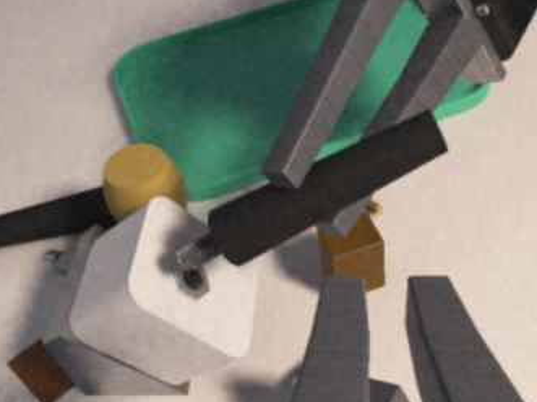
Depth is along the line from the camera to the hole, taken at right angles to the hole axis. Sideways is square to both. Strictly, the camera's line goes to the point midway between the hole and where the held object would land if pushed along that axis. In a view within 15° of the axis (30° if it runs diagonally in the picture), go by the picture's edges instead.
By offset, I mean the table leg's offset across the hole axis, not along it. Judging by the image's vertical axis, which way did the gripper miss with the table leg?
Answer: Up
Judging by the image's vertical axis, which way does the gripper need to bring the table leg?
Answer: Down
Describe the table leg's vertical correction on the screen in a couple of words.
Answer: Move it down
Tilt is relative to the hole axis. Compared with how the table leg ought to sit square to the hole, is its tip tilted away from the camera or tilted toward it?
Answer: Toward it
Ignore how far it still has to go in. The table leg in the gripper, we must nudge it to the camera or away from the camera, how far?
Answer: Away from the camera, 15.2 mm.
